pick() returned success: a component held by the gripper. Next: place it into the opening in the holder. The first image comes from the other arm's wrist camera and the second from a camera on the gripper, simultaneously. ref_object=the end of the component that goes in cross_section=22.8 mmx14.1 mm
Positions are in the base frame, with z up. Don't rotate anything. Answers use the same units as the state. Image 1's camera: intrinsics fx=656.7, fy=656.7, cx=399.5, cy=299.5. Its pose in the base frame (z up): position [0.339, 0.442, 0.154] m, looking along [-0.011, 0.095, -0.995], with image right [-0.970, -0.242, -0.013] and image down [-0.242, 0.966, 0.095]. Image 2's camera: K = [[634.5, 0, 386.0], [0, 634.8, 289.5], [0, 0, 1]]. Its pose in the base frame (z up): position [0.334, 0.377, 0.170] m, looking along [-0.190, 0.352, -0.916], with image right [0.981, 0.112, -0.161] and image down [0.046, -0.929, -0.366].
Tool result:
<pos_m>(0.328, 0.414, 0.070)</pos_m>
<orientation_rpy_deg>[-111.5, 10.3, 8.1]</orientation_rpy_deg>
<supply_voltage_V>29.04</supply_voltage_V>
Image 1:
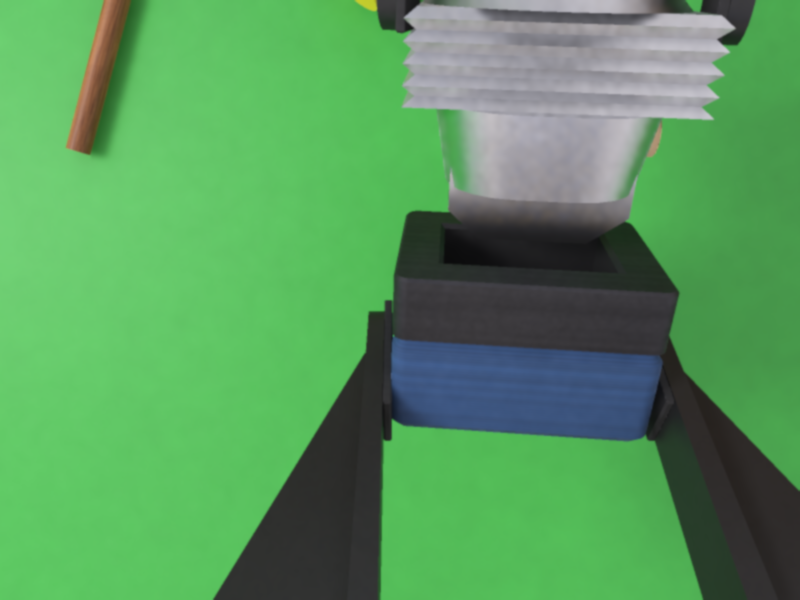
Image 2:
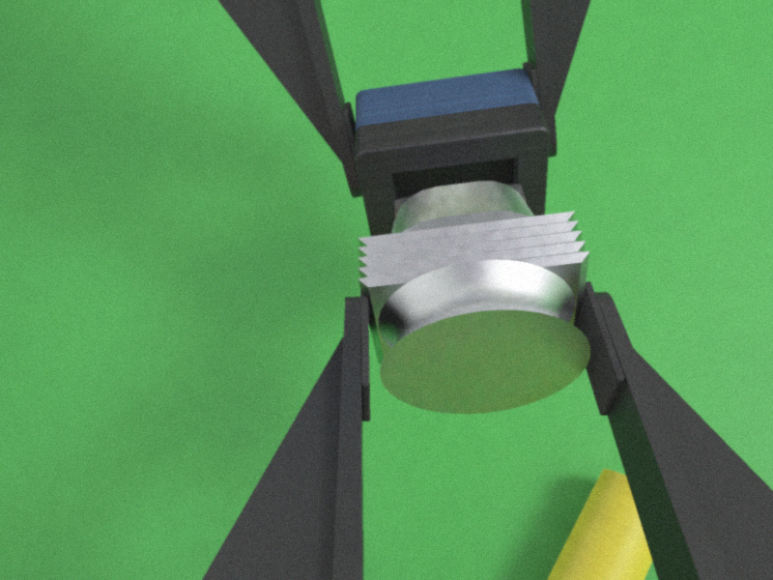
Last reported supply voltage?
29.04 V
